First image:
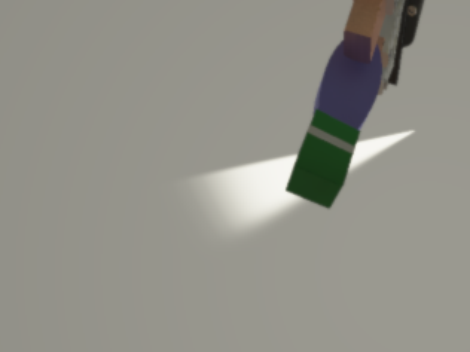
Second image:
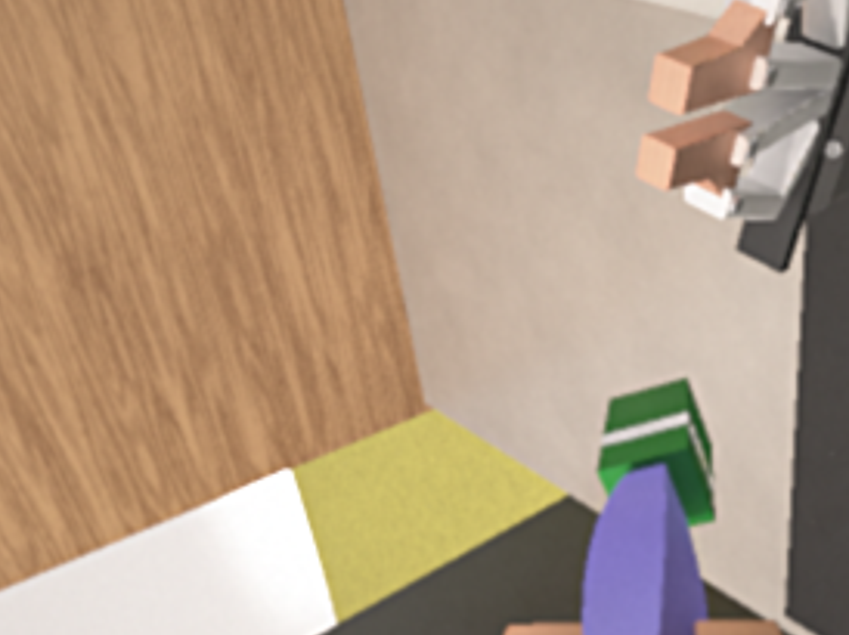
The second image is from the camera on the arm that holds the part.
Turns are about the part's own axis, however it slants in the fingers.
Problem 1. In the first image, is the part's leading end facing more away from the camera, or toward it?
Toward

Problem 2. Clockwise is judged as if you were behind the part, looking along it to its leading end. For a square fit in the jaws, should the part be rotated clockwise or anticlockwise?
Clockwise
